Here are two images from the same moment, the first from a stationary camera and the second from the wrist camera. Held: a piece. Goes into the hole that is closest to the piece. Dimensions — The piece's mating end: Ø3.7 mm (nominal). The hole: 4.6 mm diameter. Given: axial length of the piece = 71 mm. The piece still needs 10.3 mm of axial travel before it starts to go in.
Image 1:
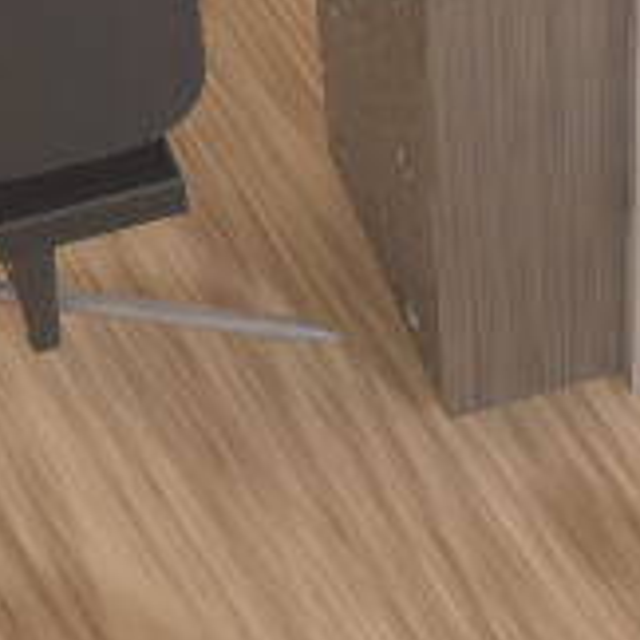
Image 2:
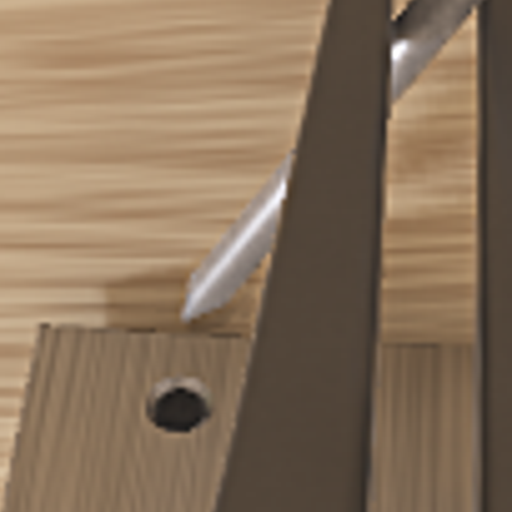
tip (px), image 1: (341, 336)
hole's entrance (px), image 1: (412, 313)
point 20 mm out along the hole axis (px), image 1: (277, 351)
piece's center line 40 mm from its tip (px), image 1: (61, 300)
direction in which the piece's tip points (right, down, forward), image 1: [0.99, 0.13, -0.02]
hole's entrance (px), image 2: (179, 404)
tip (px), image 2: (185, 317)
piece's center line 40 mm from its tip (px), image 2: (407, 48)
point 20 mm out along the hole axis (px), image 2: (156, 266)
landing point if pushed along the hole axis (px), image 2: (195, 385)
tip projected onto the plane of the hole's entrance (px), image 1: (410, 317)
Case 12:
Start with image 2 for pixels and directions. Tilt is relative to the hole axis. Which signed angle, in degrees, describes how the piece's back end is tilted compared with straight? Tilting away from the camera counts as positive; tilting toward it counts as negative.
-10.5°
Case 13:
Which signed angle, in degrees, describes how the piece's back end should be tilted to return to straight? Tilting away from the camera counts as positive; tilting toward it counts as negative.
+10.5°
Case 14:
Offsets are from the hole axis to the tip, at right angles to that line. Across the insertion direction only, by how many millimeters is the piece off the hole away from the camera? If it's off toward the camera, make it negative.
+1.8 mm
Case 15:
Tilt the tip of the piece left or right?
Right
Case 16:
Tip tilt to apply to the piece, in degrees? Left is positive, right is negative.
-25.2°
